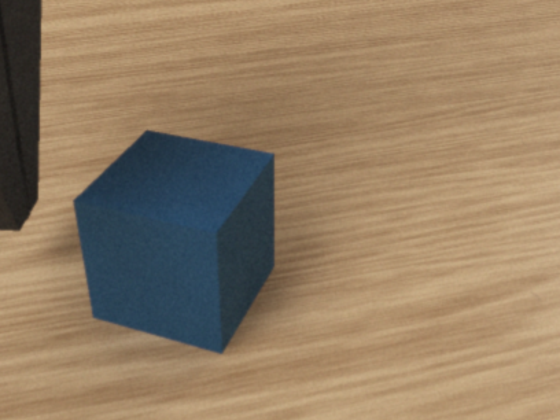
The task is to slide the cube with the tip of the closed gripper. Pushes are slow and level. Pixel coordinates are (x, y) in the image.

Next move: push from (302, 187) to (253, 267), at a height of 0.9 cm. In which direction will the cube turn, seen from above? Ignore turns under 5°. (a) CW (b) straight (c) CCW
a
